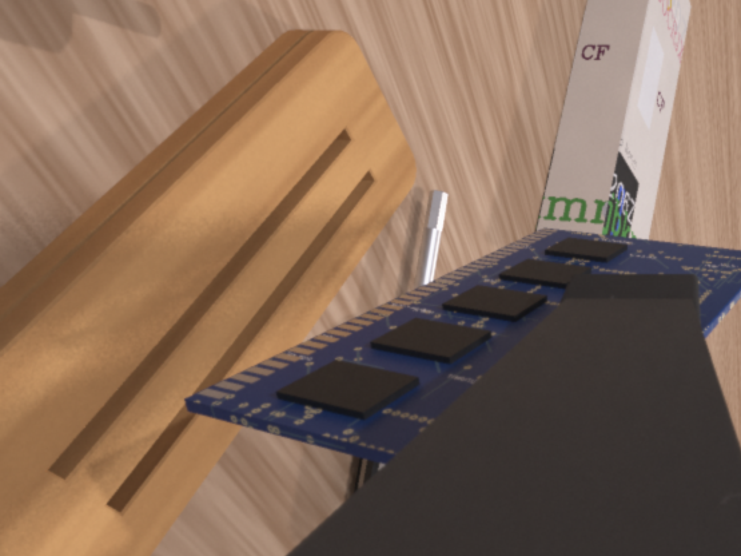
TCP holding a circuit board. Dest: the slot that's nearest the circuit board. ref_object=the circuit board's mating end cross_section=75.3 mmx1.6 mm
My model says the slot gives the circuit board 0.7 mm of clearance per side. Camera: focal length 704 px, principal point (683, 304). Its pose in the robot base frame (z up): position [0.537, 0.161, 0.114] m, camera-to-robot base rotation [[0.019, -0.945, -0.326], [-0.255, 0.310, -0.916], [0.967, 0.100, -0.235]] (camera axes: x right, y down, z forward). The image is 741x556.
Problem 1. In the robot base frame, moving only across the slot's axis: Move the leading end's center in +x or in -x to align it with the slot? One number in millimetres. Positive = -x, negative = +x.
-0.3

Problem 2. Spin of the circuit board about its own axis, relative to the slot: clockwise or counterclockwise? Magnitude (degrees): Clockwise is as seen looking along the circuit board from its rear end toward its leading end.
28° clockwise

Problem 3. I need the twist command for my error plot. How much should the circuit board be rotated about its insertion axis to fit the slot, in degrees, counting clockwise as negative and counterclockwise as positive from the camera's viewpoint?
28°

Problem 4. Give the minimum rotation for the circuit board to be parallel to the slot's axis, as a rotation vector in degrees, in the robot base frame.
[6, 0, 0]

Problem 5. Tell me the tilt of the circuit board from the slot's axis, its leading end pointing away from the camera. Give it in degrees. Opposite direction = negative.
6

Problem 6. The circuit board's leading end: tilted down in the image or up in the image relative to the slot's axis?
Up

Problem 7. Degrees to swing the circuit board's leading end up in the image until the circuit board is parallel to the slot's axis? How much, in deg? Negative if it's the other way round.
-2

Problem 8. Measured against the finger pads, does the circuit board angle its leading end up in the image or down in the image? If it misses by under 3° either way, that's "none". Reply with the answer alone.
none

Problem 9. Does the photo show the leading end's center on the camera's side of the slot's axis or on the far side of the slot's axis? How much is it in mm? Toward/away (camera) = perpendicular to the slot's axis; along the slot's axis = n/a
0.2 mm to the far side

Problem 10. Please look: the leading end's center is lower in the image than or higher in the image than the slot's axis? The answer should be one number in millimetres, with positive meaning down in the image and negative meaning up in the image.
0.2

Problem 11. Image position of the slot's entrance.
(232, 271)

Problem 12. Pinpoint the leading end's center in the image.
(416, 292)

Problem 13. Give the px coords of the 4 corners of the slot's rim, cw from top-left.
(345, 129), (352, 141), (68, 478), (52, 467)

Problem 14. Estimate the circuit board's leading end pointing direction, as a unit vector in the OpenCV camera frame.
[-0.93, -0.14, 0.34]

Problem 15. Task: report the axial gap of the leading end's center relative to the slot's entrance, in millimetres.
35.5

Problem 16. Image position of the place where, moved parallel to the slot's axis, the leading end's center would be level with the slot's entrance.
(233, 272)

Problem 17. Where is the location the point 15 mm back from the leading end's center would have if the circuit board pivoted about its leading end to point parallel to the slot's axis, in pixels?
(502, 302)
